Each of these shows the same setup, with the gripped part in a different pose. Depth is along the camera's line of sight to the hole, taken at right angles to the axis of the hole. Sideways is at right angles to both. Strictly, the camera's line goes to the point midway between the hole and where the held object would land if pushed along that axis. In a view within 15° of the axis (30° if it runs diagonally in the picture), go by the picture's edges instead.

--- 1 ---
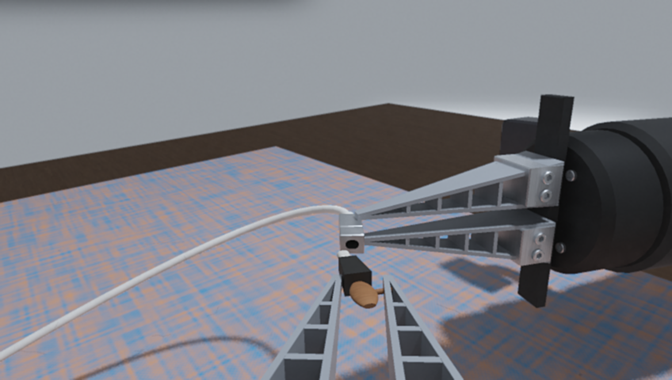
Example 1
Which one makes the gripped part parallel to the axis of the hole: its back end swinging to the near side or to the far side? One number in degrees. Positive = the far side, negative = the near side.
-2

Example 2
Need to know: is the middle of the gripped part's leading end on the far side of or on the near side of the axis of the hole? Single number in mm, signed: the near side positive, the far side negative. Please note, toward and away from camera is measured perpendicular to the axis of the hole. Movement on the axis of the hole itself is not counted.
0

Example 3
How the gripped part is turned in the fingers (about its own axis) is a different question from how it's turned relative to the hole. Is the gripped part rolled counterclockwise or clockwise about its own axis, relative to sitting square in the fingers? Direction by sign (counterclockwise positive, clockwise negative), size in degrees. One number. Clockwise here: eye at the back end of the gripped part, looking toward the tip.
0

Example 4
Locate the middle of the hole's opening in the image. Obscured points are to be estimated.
[352, 244]

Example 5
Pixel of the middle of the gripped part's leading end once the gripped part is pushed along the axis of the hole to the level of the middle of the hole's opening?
[342, 245]

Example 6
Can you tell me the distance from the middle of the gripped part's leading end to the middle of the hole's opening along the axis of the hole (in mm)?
8 mm

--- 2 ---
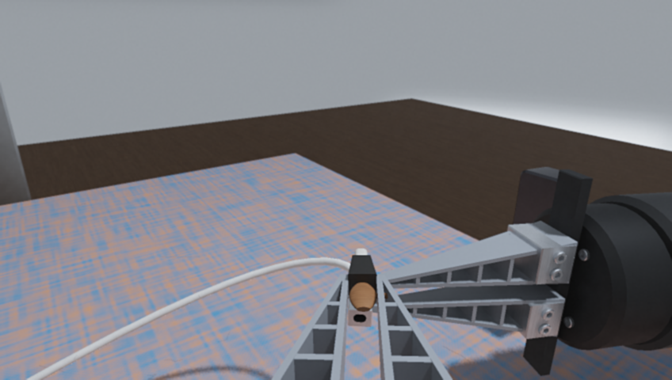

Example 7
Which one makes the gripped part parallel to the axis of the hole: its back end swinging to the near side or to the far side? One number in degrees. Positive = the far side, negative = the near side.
-2

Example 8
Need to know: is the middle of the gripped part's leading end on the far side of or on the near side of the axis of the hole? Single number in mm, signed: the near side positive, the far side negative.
29

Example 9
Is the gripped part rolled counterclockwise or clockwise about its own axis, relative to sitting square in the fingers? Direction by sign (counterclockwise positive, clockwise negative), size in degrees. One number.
0

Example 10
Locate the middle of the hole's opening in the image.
[359, 318]

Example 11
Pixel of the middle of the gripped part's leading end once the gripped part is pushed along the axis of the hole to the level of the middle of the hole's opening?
[360, 249]

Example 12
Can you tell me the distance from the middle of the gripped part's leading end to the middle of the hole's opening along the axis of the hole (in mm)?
2 mm

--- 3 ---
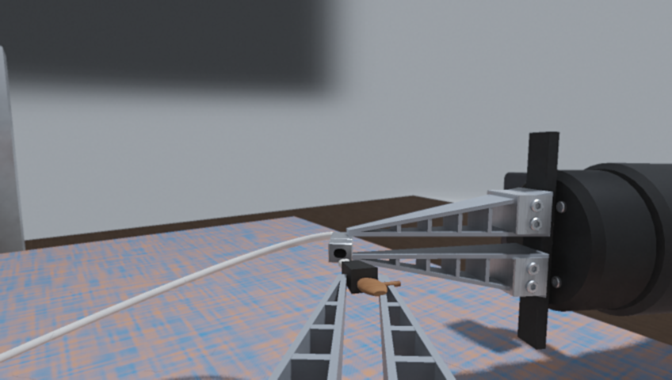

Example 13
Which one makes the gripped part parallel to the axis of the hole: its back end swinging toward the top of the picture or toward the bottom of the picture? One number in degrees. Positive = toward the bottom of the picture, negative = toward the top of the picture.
-1

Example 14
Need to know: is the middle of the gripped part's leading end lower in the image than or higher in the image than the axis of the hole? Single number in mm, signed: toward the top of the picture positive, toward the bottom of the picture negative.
-1

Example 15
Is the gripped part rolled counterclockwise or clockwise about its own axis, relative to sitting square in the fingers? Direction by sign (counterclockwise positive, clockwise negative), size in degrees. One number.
0

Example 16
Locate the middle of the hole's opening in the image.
[340, 253]

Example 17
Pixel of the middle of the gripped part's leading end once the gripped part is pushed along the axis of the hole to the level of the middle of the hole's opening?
[345, 255]

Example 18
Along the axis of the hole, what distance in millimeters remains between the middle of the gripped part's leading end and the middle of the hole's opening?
Can't tell exactly when looking along the axis: roughly 5 to 23 mm. A side view would help.

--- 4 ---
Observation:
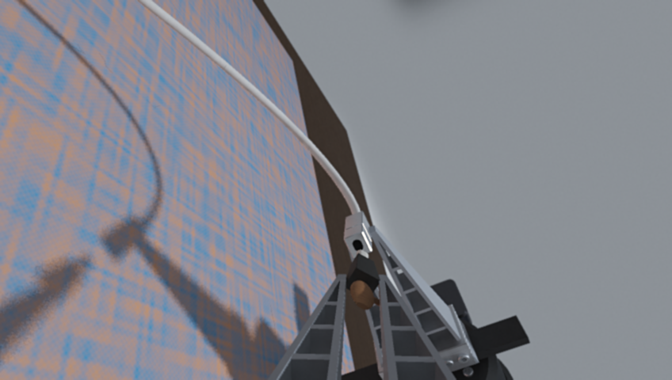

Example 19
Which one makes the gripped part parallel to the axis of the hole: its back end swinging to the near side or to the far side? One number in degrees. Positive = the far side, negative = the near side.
0

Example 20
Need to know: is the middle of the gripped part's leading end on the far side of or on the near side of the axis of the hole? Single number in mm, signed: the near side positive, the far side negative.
1

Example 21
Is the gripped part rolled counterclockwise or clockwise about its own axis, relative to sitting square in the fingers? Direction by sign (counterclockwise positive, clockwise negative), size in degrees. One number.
-30

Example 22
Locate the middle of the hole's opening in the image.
[357, 245]

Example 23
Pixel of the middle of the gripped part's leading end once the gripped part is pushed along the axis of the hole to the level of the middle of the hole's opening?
[361, 243]

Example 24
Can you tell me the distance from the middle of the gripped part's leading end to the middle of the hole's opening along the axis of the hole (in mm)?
10 mm

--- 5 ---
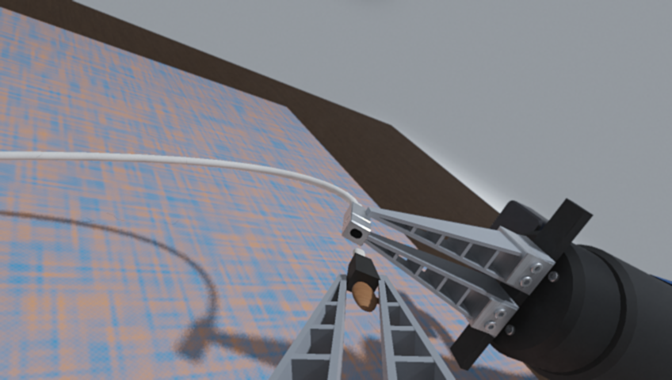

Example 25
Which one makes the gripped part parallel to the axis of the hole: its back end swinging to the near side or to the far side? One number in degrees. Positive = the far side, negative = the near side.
-3

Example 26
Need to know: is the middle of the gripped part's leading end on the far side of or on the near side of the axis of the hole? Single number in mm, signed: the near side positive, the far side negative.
-1

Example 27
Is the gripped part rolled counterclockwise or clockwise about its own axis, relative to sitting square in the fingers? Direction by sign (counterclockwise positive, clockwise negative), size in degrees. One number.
-26

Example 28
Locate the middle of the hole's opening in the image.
[356, 233]

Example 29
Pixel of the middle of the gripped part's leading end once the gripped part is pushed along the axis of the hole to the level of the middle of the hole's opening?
[359, 235]

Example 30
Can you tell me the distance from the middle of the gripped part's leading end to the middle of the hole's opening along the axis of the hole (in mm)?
15 mm

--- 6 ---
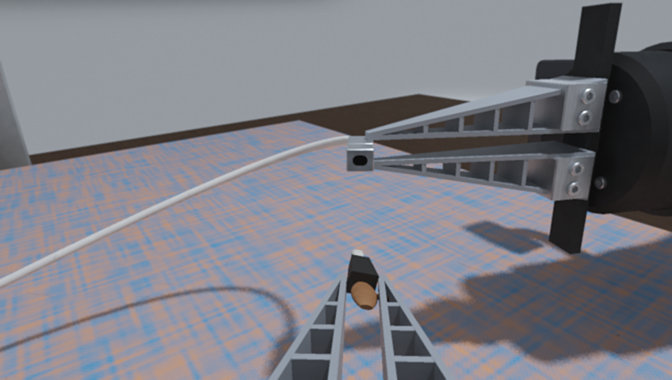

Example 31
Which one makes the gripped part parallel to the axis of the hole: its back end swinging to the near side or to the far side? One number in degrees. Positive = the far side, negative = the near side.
0

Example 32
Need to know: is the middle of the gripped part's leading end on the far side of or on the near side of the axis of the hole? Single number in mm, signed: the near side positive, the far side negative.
-34

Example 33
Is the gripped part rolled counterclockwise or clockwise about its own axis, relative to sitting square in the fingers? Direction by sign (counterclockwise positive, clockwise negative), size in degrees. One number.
-13

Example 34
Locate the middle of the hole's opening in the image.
[360, 160]

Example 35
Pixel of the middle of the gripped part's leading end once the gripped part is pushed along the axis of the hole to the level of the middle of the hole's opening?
[357, 252]

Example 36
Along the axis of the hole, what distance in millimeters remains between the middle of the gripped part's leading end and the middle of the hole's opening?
Can't tell exactly when looking along the axis: roughly 0 to 10 mm. A side view would help.

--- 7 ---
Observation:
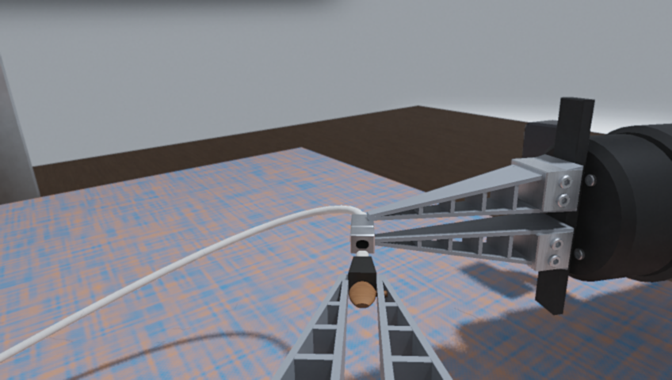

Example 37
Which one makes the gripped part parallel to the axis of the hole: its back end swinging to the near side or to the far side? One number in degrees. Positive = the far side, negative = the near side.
0

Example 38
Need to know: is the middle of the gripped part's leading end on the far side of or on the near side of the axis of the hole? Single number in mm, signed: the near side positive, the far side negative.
0

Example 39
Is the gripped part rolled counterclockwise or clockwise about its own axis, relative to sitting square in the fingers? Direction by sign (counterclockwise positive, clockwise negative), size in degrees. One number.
0

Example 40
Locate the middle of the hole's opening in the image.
[362, 244]

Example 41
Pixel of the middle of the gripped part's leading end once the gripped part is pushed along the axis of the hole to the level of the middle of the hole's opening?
[362, 244]

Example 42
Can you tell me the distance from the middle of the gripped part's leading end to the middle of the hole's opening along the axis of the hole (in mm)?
9 mm

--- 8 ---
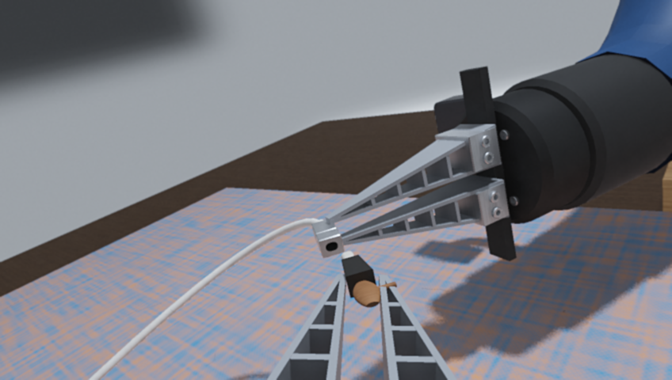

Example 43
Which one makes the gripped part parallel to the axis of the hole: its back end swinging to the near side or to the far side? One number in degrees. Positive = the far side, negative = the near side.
-3

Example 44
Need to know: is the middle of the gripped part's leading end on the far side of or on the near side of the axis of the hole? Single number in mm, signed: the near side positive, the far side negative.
1

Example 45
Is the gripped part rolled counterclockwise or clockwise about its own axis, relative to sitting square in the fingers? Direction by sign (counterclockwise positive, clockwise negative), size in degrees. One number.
11

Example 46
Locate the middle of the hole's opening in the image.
[331, 246]

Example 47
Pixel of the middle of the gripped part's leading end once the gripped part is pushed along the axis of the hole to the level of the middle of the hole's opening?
[338, 240]

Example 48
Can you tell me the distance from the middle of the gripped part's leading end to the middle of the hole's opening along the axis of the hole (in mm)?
17 mm
